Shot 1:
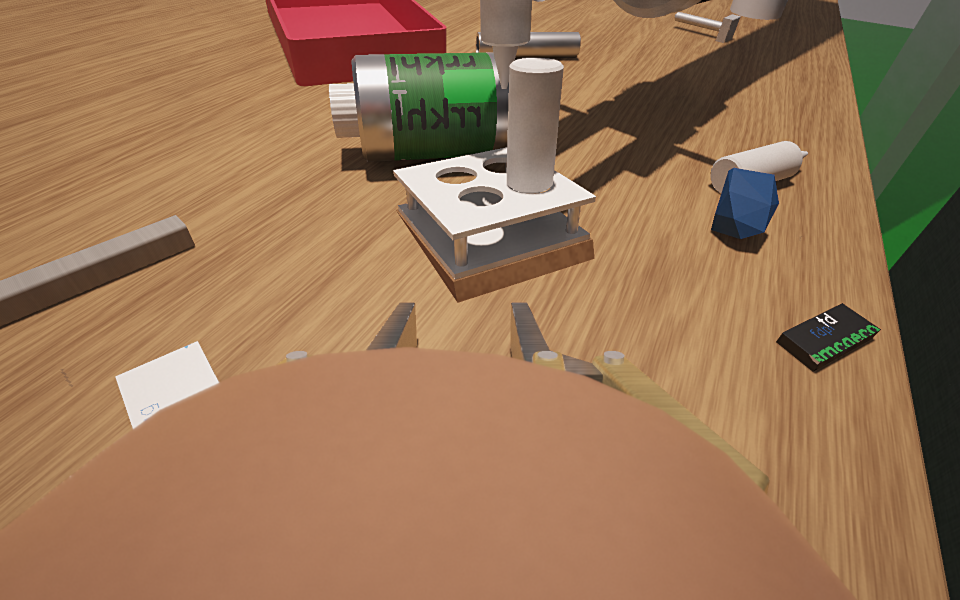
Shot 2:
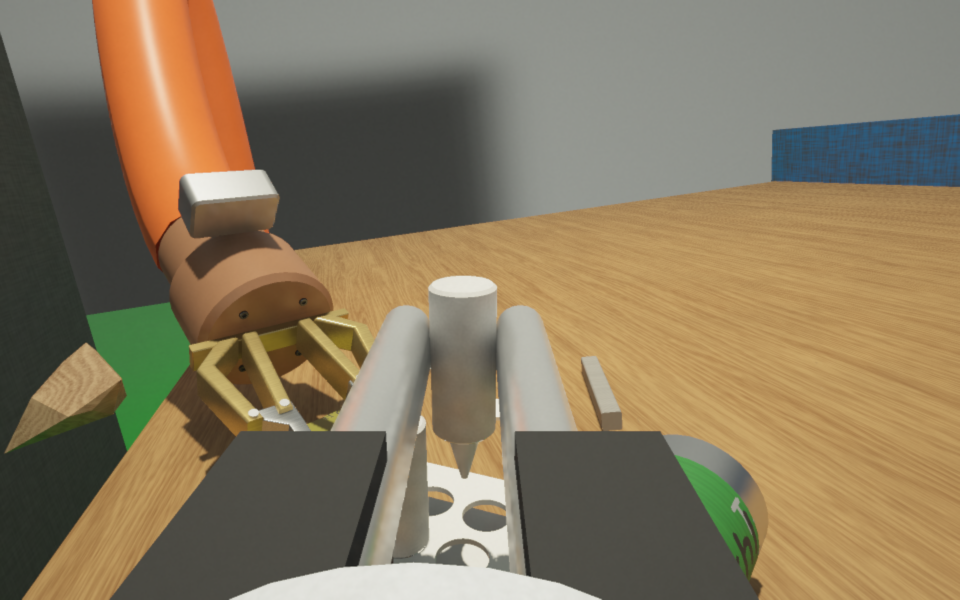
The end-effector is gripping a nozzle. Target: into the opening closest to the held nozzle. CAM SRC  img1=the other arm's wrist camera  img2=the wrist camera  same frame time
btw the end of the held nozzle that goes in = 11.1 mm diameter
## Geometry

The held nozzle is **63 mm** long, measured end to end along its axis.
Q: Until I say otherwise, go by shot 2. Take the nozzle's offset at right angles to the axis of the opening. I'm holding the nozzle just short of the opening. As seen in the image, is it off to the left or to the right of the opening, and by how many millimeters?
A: To the right, 1 mm
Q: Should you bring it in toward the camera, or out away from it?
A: Out away from it
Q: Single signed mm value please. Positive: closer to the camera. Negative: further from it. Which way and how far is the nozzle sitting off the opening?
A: 1
